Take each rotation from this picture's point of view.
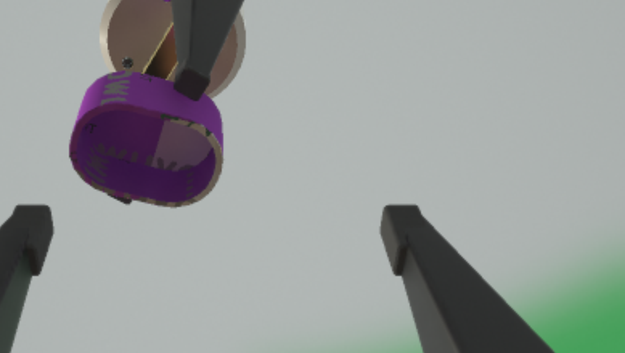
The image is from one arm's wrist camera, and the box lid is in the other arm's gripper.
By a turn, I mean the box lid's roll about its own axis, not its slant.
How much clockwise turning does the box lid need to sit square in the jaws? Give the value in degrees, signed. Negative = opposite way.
15

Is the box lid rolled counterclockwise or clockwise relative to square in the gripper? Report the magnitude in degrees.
15° counterclockwise

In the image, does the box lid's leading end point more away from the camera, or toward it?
toward
